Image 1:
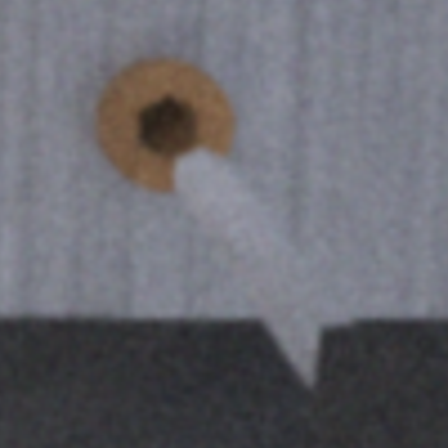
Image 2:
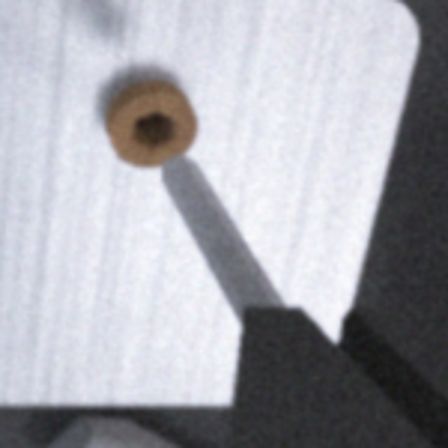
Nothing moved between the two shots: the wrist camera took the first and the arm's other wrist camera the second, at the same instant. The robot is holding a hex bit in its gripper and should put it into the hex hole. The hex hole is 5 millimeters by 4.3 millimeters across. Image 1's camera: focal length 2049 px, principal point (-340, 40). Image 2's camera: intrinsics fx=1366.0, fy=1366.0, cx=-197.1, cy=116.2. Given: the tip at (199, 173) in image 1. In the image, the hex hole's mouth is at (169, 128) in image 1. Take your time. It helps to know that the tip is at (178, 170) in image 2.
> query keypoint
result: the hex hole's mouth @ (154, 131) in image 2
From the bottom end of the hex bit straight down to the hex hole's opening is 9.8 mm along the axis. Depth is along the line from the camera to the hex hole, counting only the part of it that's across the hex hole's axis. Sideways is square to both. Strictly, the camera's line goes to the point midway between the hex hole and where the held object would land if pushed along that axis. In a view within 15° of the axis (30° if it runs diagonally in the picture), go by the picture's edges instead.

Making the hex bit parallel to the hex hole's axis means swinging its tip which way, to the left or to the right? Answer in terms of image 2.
right
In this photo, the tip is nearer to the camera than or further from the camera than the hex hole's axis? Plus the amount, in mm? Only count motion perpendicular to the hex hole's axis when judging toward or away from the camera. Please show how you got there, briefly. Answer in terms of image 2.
Image 2: tip at (178, 170), hex hole at (154, 131)
Image 1: tip at (199, 173), hex hole at (169, 128)
Let g be the gap along the axis, d the offset away from image 2's camera, and s the offset to the right in image 2
s ≈ 0.7 mm
In image 2 it looks 4.6 mm out along the axis: 0.56 g + 0.83 d = 4.6
In image 1 it looks 3.6 mm out along the axis: 0.31 g - 0.87 d - 0.38 s = 3.6
Solving: g = 9.7 mm, d = -1.0 mm
Final answer: 1.0 mm nearer
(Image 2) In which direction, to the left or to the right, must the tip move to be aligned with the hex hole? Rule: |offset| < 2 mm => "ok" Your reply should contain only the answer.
ok
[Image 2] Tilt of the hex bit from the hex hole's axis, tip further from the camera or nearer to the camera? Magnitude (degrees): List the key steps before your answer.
If it were straight, the hex bit would be seen about 36° from end-on
It's seen about 28° from end-on
Its tail end leans 36 - 28 = 8° nearer to the camera, so its tip points further from the camera
Final answer: 8° further
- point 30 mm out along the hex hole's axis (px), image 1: (290, 230)
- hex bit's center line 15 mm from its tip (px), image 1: (262, 259)
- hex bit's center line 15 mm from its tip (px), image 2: (216, 235)
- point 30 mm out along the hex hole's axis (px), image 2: (226, 298)
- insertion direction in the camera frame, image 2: [0.00, -0.50, 0.86]
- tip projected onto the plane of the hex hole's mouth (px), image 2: (157, 122)
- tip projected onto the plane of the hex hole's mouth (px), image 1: (165, 143)
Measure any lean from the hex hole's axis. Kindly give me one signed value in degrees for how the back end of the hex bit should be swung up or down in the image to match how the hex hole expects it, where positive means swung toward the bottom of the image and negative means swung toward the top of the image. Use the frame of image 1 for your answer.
-8°
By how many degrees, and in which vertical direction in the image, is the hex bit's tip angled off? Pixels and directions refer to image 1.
8° up
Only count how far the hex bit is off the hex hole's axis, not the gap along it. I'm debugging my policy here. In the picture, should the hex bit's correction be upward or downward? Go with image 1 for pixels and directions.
Upward
